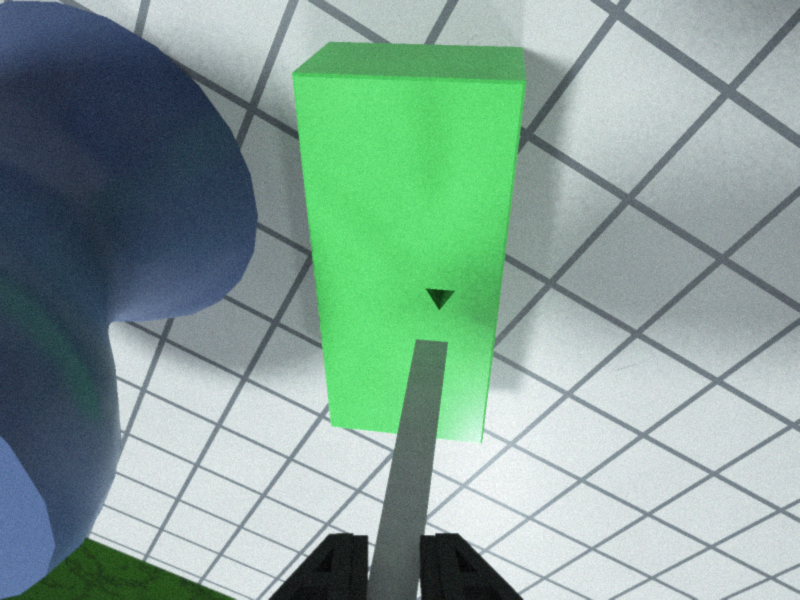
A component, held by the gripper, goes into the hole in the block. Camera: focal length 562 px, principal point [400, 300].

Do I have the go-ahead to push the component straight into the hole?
Yes. It's lined up and straight, so push it straight in.
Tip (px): [431, 347]
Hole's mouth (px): [439, 296]
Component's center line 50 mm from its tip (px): [399, 551]
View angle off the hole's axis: 35.4°
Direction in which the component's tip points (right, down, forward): [0.15, -0.58, 0.80]
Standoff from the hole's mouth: 20.4 mm
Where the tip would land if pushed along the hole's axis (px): [439, 296]
